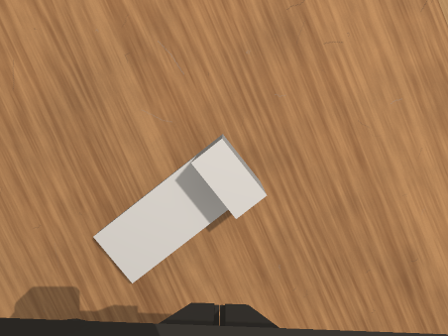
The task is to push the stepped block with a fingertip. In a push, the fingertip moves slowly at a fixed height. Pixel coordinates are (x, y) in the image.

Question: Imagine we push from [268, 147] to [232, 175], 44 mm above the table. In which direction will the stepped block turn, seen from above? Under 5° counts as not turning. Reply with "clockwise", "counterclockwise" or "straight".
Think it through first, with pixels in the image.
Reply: In the image, it goes mostly left.
The center of mass is at [196, 196]. Projected to the push's height, it's at [193, 205].
The push's line passes through the center of mass.
Pushing left, through the center of mass, slides it with almost no turn.
Answer: straight
